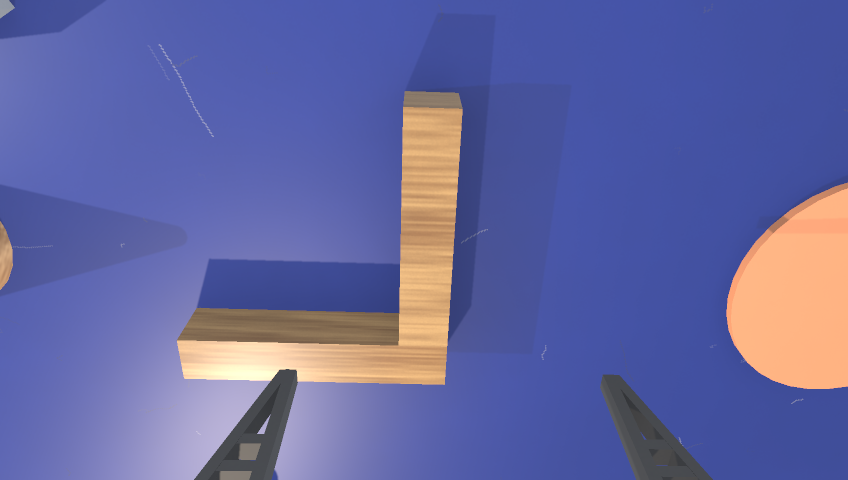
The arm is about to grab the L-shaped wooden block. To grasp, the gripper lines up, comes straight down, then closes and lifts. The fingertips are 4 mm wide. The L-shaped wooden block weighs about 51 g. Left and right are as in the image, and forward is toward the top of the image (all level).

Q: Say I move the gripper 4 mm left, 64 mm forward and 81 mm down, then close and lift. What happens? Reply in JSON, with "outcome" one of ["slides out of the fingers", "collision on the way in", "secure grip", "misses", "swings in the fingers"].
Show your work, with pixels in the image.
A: Open fingertips: (313, 64) and (549, 70)
Their height above the table: 8 mm
Way in: clear.
Between the pads: nothing. They close 7 mm to the side of it.
Answer: {"outcome": "misses"}

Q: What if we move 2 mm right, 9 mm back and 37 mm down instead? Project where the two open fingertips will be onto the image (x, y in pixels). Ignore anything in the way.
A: (328, 321) and (573, 325)

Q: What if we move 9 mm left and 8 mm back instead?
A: (266, 401) and (564, 405)

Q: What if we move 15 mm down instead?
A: (307, 340) and (586, 345)

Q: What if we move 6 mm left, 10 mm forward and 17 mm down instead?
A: (283, 307) and (568, 312)

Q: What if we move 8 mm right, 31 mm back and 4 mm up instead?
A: (334, 474) and (618, 478)

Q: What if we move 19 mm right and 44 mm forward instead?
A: (363, 220) and (712, 228)

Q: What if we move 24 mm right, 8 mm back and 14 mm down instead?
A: (393, 367) and (667, 372)

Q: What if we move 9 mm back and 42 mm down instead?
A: (324, 313) and (562, 317)
